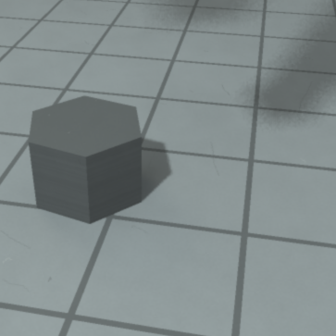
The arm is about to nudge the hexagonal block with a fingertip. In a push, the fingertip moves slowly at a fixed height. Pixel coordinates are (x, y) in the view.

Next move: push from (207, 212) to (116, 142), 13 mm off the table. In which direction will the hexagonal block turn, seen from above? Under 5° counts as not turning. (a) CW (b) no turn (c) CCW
c
